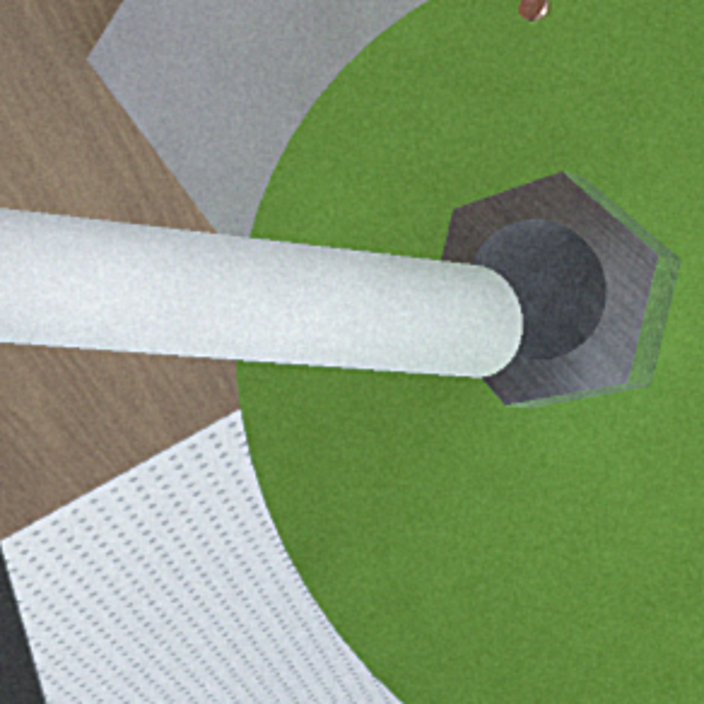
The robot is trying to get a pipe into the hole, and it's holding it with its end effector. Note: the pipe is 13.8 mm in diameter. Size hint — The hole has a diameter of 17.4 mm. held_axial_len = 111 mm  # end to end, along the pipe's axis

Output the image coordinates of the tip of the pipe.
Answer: (472, 320)
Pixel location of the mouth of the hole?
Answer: (533, 288)
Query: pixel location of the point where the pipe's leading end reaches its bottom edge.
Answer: (467, 375)
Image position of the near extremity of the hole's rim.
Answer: (605, 300)
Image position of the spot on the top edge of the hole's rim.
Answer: (542, 219)
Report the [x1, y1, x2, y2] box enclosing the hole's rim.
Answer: [468, 219, 606, 359]
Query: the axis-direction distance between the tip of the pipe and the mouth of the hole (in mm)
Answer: 6
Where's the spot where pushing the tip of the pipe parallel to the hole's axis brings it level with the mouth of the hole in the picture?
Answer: (503, 325)
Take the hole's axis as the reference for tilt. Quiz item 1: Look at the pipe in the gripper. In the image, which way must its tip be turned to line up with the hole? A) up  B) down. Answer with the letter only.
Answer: B
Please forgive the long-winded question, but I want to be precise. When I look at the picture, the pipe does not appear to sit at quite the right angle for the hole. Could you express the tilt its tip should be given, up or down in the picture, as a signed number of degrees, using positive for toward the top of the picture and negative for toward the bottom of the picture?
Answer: -3°
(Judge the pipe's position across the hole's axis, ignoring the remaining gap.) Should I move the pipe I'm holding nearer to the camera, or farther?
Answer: I should move it nearer.
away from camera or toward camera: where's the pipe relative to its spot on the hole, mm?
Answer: away from camera, 3 mm
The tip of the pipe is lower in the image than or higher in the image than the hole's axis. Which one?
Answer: Lower
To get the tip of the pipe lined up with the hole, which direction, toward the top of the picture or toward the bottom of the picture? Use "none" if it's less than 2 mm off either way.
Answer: Up
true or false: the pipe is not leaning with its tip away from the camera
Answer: true
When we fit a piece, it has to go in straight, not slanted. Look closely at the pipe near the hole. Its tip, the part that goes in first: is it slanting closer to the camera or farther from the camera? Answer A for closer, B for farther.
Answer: A
